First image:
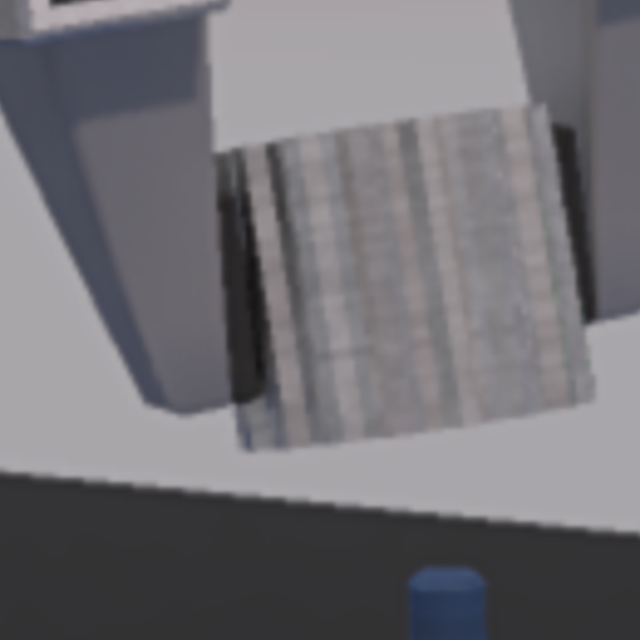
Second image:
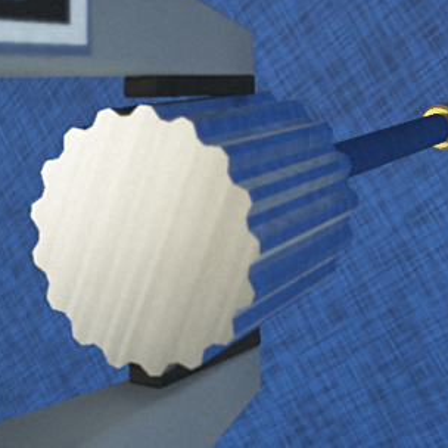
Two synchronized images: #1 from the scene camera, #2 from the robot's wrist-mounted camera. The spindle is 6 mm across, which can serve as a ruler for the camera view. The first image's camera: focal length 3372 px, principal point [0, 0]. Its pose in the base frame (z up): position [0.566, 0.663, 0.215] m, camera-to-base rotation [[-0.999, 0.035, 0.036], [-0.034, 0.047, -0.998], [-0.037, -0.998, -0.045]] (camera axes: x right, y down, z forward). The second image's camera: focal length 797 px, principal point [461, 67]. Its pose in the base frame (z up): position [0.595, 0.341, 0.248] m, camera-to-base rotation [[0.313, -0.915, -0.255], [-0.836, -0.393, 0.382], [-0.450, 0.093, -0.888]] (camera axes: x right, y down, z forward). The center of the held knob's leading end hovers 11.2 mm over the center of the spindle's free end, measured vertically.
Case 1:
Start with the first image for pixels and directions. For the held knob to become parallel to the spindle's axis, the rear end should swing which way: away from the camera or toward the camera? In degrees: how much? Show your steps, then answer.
If it were straight, the held knob would be seen about 80° from end-on
It's seen about 87° from end-on
Its rear end leans 87 - 80 = 7° away from the camera, so its leading end points toward the camera
So: 7 degrees toward

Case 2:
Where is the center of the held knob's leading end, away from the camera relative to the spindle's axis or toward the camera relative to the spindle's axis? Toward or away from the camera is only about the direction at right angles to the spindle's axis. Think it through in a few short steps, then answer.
The first image: leading end at [417, 425], spindle at [445, 573]
The second image: leading end at [260, 196], spindle at [291, 177]
Let g be the gap along the axis, d the offset away from the first image's camera, and s the offset to the right in the first image
s ≈ -1.9 mm
In the first image it looks 11.7 mm out along the axis: 0.98 g + 0.22 d = 11.7
In the second image it looks 1.1 mm across the axis (down is positive): 0.73 d + 0.69 s = 1.1
Solving: g = 11.2 mm, d = 3.3 mm
So: away

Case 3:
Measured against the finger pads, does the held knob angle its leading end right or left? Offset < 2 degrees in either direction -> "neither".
left

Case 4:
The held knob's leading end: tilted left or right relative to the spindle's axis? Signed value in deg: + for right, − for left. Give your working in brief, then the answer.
Leading end at [417, 425]
20 mm back along its center line: [377, 175]
If it were straight, that would be at [409, 174]
The difference has a component of 31.6 px left
At about 12.65 px/mm, that's 31.6 / 12.65 = 2.5 mm
Its rear end leans asin(2.5 / 20) = 7° that way, so its leading end points right
So: 7
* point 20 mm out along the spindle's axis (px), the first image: [437, 320]
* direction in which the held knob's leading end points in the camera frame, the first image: [0.15, 0.98, -0.09]
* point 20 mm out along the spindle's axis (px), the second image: [189, 212]
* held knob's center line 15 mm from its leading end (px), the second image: [190, 222]
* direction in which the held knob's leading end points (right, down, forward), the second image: [0.29, -0.04, 0.95]
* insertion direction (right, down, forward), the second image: [0.45, -0.09, 0.89]
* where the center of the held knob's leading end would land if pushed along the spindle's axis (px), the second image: [312, 178]
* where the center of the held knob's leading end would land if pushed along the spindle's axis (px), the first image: [421, 565]
